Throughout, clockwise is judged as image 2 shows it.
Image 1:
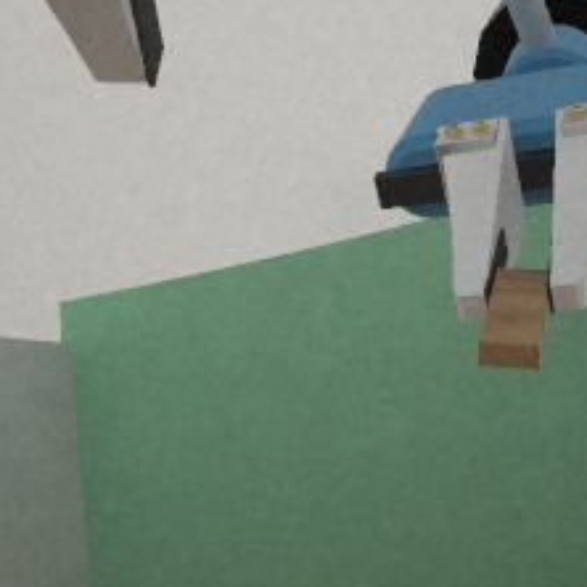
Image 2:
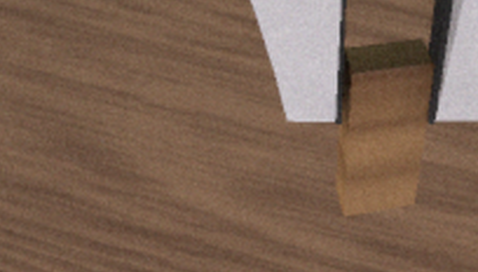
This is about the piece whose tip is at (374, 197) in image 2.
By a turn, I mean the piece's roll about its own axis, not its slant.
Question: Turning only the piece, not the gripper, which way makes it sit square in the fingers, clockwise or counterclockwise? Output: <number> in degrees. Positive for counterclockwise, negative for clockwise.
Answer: -11
